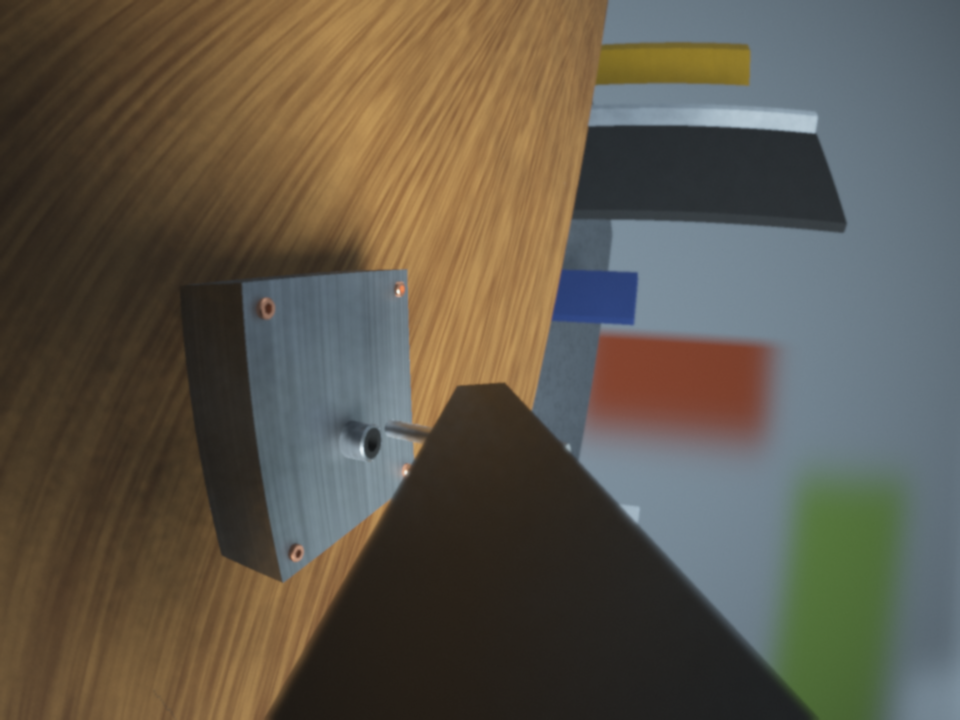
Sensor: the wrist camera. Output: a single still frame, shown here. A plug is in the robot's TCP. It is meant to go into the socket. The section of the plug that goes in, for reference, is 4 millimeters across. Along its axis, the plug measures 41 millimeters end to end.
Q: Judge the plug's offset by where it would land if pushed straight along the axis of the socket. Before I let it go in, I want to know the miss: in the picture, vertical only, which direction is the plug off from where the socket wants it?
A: Up

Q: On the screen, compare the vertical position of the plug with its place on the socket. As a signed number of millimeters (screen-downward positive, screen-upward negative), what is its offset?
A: -4 mm

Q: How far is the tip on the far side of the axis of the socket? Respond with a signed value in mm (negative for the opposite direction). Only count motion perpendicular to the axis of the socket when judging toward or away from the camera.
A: -7

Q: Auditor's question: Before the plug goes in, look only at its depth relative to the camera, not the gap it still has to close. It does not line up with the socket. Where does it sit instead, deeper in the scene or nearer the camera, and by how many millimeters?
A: Nearer the camera, 7 mm

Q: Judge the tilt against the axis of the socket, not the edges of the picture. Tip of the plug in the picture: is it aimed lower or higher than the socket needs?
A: higher

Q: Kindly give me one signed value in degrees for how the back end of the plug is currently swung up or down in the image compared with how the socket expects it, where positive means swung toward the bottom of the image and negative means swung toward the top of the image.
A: +3°
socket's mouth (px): [372, 443]
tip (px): [388, 427]
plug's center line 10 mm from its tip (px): [425, 435]
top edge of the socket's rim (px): [374, 434]
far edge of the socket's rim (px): [377, 443]
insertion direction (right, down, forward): [-0.93, -0.07, 0.36]
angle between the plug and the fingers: 62°
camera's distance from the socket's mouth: 12.6 cm
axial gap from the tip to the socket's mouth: 8 mm
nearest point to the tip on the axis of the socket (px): [400, 448]
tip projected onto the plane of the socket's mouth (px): [359, 422]
